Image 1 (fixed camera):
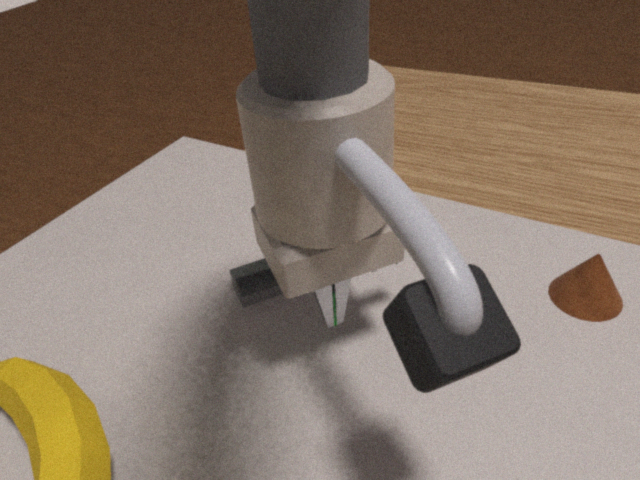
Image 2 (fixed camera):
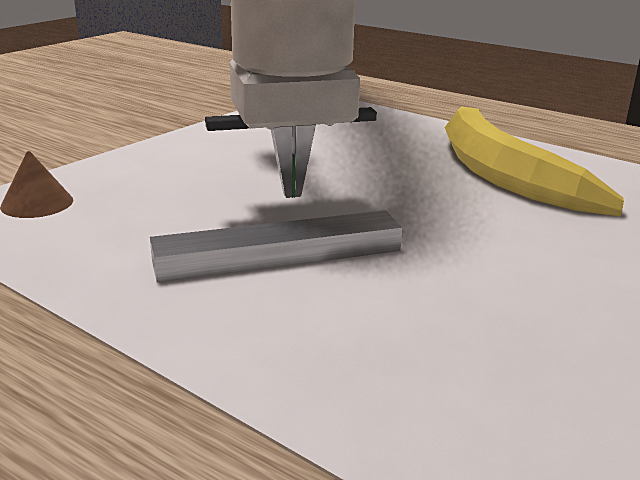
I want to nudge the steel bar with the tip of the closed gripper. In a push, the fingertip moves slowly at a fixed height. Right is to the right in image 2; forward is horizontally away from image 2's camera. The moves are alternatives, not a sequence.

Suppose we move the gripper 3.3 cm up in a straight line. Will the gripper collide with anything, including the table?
No

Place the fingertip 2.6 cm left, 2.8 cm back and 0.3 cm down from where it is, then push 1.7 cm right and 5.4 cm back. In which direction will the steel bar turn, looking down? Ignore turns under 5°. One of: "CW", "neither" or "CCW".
CCW

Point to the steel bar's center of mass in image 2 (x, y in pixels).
(278, 244)

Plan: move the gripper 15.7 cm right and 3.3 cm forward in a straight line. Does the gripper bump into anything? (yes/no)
yes

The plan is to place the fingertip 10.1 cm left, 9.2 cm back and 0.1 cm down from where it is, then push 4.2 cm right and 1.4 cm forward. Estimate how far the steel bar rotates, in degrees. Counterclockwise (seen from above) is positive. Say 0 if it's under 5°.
0

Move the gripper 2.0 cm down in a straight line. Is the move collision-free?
No
